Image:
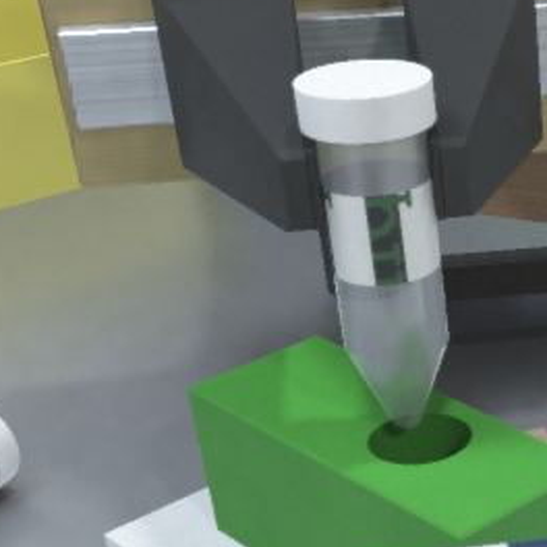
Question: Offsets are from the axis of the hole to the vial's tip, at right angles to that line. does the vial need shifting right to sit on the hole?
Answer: yes
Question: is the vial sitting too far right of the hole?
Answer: no
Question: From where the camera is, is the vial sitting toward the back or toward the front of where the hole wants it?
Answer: back
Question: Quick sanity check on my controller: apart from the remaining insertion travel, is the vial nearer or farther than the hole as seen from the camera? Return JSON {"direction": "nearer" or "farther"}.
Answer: {"direction": "farther"}
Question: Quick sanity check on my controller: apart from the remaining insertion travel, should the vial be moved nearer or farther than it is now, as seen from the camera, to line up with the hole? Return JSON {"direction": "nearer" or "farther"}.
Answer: {"direction": "nearer"}
